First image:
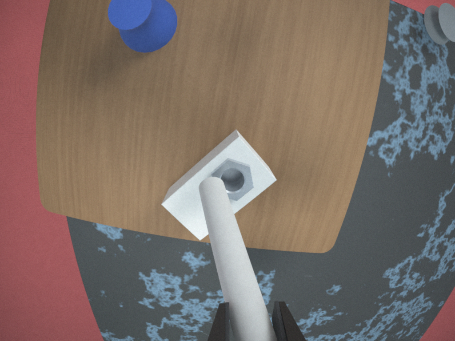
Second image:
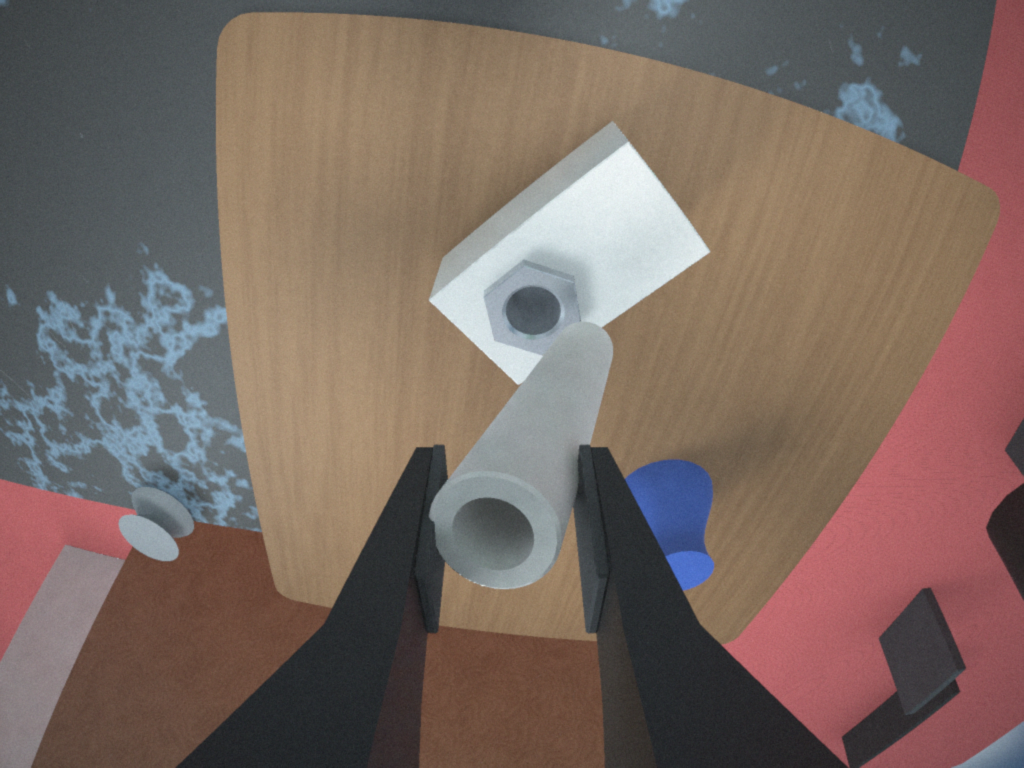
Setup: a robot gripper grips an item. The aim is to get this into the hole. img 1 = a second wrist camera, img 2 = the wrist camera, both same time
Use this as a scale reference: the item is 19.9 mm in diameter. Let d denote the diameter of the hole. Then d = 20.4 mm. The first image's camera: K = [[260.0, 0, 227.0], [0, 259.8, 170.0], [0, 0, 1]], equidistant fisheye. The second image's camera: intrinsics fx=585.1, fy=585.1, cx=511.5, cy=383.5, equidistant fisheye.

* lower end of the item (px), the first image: (211, 187)
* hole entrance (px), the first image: (232, 181)
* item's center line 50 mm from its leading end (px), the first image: (225, 237)
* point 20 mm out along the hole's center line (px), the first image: (233, 189)
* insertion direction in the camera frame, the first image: [-0.03, -0.30, 0.95]
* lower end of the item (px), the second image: (584, 350)
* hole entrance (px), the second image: (533, 312)
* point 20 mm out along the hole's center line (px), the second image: (533, 341)
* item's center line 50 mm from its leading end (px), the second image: (563, 391)
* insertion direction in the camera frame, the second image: [0.03, -0.58, 0.81]
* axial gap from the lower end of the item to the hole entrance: 20.7 mm
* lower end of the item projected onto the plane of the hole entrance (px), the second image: (579, 320)
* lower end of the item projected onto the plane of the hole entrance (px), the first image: (212, 178)

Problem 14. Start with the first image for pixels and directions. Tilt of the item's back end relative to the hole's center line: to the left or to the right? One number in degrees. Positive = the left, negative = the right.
-11

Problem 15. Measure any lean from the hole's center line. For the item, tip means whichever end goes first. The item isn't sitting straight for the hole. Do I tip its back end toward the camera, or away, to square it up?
Toward

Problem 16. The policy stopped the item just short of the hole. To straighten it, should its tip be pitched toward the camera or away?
Its tip should be pitched away from the camera.

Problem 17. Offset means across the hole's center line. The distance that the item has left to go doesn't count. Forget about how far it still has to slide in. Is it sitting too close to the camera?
Yes

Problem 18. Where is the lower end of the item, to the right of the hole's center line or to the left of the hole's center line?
left

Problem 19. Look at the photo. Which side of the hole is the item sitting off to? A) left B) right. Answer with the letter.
A

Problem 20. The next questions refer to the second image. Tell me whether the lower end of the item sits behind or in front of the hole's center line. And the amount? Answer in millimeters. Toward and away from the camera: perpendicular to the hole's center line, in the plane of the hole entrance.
behind, 4.6 mm

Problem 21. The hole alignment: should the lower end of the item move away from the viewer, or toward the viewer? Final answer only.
toward
